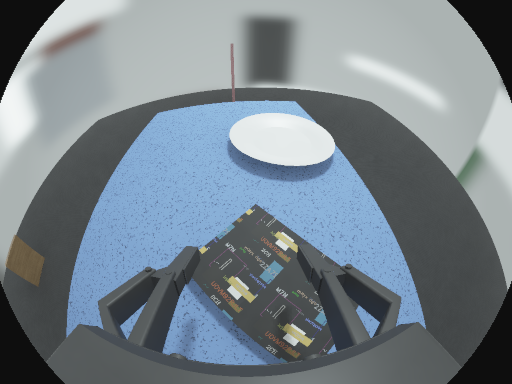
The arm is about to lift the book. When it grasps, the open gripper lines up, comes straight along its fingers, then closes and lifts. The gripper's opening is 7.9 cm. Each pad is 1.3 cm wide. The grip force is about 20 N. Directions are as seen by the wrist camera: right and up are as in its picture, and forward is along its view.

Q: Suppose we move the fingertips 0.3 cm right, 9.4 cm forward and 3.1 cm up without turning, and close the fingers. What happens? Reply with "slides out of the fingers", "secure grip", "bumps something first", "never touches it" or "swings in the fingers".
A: never touches it

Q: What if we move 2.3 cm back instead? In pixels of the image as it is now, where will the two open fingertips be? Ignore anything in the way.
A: (189, 264) and (304, 262)

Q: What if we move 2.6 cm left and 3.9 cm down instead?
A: (177, 288) and (264, 293)

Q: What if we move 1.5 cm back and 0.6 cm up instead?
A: (192, 252) and (302, 251)

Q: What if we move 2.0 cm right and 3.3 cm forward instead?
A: (230, 242) and (308, 239)

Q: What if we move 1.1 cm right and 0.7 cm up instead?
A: (211, 246) and (310, 243)

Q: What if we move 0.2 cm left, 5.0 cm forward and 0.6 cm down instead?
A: (212, 242) and (284, 241)

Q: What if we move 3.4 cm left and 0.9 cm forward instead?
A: (168, 246) and (254, 249)

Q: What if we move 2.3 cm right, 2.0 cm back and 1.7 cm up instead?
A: (220, 241) and (334, 236)
